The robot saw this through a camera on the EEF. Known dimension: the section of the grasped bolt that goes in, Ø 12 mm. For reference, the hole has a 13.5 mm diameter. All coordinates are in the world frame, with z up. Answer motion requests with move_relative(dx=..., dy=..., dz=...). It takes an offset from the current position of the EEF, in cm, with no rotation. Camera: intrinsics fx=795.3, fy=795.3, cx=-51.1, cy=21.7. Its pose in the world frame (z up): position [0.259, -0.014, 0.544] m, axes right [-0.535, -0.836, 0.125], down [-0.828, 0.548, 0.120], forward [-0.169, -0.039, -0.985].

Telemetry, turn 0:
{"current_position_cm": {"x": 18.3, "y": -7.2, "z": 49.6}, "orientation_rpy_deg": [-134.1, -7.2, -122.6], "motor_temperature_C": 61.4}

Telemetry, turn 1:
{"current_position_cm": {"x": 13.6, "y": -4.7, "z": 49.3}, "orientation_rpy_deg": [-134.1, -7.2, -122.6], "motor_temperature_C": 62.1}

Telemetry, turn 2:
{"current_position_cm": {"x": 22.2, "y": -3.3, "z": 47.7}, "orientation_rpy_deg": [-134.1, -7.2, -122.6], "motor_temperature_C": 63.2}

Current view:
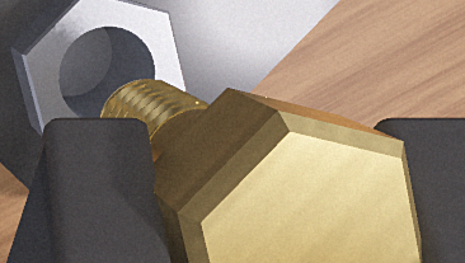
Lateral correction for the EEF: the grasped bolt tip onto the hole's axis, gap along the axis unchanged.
move_relative(dx=0.3, dy=-0.2, dz=0.0)

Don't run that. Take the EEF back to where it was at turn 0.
move_relative(dx=-3.9, dy=-3.9, dz=1.9)
